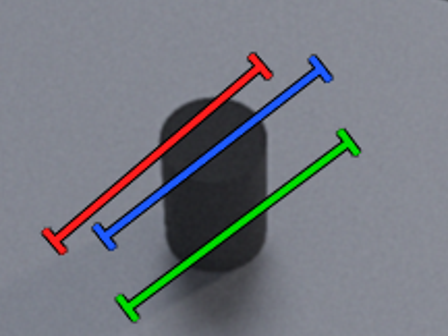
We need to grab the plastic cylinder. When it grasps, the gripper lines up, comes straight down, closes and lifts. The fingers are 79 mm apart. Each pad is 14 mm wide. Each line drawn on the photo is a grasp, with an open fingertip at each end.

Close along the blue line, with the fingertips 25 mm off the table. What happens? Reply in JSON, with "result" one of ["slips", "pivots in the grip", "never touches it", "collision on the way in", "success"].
{"result": "success"}
